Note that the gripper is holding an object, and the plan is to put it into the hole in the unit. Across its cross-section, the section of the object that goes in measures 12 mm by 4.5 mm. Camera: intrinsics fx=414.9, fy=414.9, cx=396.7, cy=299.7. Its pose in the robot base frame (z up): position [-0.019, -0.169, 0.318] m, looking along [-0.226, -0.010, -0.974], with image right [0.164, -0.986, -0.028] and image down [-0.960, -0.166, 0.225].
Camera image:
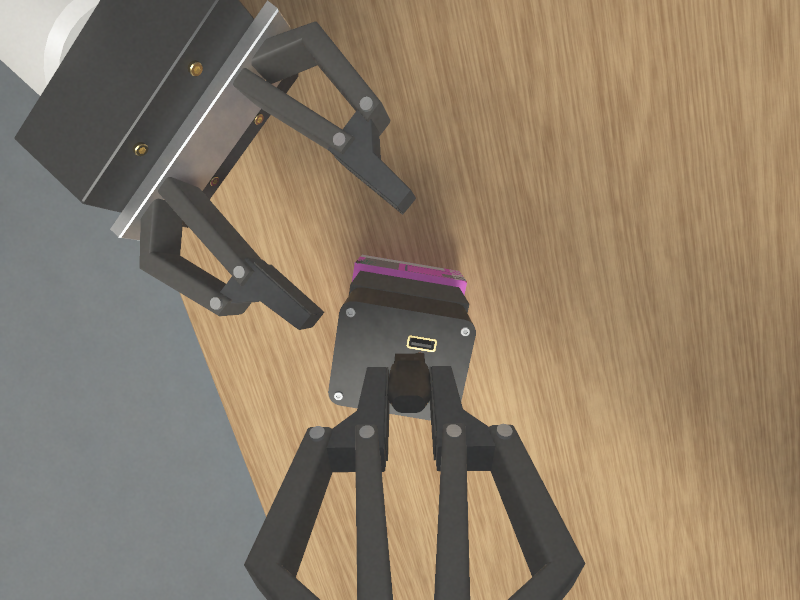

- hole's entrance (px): x=421, y=343
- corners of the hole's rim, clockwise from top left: x=409, y=337, x=435, y=341, x=433, y=350, x=408, y=346
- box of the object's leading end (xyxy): [394, 352, 424, 363]
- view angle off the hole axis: 19 degrees
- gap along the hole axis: 29 mm
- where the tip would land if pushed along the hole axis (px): x=409, y=336
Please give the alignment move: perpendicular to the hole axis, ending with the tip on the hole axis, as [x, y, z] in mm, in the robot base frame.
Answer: [-2.8, -6.4, 0.0]
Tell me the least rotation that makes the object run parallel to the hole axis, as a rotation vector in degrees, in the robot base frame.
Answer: [0, 2, 0]
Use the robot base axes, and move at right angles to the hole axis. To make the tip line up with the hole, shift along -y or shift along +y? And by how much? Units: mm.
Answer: -y, 6 mm
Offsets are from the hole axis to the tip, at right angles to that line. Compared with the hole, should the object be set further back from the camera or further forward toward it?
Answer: Further back
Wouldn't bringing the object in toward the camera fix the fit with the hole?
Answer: No
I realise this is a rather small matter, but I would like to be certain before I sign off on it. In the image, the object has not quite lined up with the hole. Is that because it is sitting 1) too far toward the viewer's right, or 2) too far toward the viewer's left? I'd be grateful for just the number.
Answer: 2
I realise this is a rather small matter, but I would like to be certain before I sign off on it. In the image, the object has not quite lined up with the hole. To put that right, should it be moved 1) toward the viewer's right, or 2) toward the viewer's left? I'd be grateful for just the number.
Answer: 1
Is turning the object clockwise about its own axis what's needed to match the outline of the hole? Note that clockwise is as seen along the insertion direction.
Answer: yes
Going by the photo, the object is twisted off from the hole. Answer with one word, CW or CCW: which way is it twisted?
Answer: CCW
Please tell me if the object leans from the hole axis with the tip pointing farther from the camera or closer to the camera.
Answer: closer
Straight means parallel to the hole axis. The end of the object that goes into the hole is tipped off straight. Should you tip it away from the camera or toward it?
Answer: away
